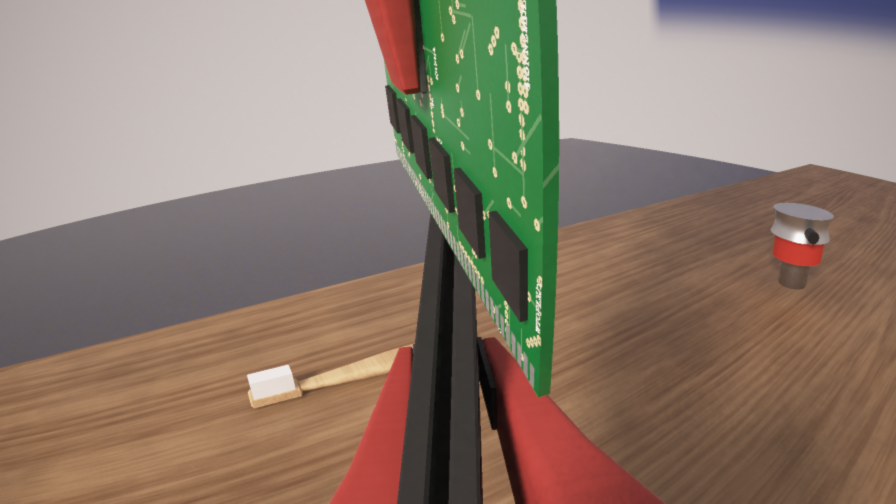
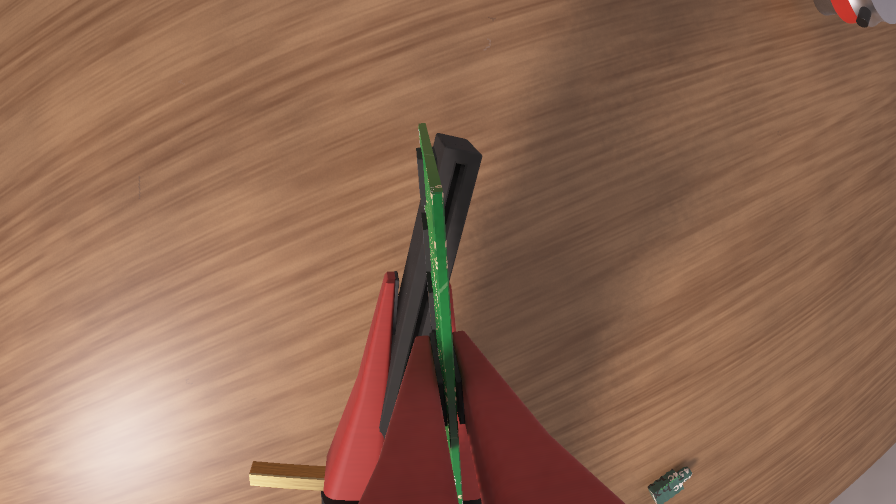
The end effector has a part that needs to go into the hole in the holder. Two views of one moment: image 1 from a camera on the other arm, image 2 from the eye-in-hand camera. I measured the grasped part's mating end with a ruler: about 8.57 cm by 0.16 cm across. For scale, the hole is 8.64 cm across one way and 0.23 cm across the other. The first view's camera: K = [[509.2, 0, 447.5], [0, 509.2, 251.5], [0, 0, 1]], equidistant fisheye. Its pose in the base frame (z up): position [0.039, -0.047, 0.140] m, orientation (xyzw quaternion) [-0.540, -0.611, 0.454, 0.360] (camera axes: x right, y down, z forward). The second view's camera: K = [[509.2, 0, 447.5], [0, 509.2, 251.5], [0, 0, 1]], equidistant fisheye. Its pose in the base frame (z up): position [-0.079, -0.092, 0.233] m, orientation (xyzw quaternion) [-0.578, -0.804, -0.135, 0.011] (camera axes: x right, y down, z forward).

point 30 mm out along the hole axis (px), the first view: (430, 132)

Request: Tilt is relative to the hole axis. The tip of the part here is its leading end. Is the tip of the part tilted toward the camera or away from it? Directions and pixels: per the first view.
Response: away
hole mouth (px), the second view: (422, 318)
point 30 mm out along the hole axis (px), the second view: (431, 383)
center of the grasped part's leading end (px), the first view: (446, 231)
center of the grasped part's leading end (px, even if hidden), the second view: (434, 294)
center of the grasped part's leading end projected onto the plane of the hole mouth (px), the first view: (449, 266)

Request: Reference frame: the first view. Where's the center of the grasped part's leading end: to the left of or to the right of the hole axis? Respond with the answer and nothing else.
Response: right

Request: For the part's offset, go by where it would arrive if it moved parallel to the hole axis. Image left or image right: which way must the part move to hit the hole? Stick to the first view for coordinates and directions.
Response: Image left
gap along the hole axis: 8 mm
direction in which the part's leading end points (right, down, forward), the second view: [-0.09, -0.42, 0.90]
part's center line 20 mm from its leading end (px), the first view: (435, 129)

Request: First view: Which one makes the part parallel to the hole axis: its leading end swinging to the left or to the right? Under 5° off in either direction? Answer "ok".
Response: ok

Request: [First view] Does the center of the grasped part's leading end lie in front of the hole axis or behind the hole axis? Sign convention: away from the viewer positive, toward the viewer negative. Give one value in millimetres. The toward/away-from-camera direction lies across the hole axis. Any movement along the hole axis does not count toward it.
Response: 11
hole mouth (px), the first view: (446, 300)

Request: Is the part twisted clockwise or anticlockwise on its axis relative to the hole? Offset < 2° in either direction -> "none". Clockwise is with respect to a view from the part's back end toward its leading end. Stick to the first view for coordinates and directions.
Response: anticlockwise

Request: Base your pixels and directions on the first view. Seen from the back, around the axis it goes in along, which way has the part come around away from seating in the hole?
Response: Counterclockwise
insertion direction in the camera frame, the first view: [0.08, 0.87, 0.49]

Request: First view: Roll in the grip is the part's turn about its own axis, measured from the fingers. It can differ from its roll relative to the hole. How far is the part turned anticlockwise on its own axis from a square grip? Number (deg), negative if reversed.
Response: -1
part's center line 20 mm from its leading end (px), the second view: (440, 339)
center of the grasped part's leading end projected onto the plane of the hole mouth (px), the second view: (432, 281)
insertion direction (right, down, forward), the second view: [-0.11, -0.37, 0.92]

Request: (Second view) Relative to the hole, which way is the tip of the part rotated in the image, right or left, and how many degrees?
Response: Right, 2 degrees

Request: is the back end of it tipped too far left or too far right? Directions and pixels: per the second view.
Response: left

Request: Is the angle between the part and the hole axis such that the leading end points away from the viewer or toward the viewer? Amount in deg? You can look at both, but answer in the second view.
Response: toward, 3°

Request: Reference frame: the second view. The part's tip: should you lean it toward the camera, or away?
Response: away
